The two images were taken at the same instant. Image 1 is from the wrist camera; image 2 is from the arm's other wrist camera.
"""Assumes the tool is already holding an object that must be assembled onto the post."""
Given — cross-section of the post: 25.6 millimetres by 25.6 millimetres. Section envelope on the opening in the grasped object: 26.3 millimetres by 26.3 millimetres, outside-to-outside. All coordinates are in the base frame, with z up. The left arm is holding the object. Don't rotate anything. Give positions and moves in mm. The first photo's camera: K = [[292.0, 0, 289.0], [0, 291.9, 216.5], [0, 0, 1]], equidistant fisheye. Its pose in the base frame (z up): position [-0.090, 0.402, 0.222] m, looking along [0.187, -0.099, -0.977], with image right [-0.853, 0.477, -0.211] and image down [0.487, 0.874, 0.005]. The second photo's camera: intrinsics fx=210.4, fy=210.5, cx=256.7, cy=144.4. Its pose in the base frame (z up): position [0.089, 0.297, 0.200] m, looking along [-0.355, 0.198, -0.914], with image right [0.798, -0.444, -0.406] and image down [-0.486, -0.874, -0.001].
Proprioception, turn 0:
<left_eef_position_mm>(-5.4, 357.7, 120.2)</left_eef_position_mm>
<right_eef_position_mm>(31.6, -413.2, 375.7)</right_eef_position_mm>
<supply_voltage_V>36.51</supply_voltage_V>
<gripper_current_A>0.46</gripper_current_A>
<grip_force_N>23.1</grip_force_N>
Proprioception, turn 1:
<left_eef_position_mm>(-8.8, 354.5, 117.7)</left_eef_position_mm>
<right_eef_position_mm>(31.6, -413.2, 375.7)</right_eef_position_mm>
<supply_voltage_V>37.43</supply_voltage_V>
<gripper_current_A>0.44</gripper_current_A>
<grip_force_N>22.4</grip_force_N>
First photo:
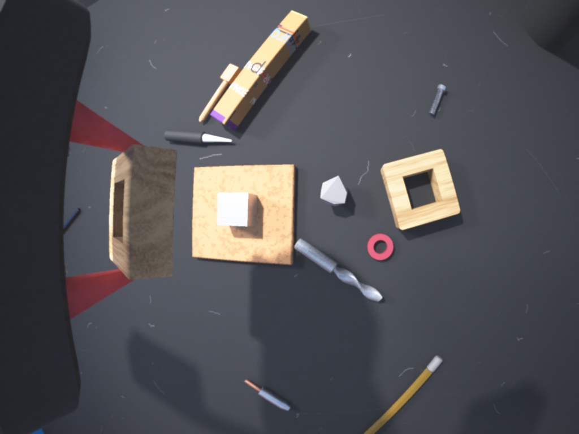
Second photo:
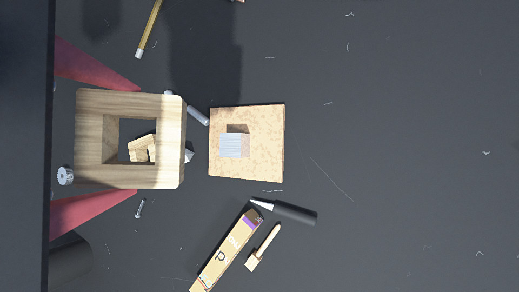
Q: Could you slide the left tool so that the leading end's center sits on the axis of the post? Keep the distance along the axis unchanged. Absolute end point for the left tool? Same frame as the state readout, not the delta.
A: (-8.1, 350.7, 117.7)
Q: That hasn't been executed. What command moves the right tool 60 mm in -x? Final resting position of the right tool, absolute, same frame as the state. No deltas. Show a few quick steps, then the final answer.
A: Now at (31.6, -413.2, 375.7)
Move by (-60.0, 0.0, 0.0)
x: 31.6 - 60.0 = -28.4
y: -413.2 + 0.0 = -413.2
z: 375.7 + 0.0 = 375.7
So: (-28.4, -413.2, 375.7)
